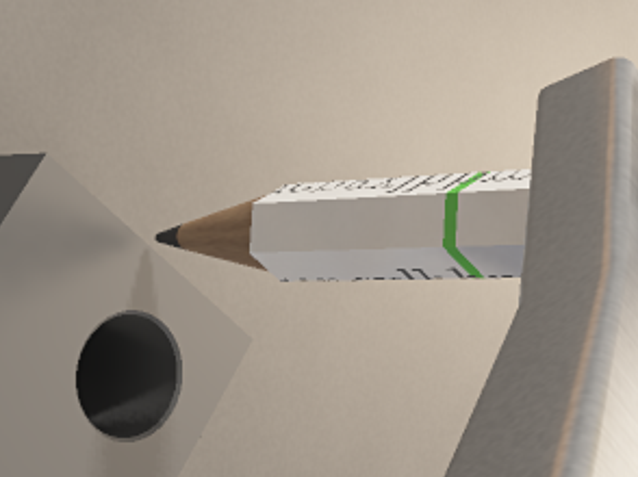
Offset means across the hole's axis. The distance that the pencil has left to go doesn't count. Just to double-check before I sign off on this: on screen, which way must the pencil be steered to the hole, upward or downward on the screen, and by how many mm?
Downward, 16 mm
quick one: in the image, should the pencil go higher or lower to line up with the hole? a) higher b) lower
b
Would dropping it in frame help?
Yes
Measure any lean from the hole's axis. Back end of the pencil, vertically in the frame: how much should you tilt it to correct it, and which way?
2°, down
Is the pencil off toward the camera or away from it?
away
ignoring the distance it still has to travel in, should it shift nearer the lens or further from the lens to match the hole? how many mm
nearer the lens, 1 mm
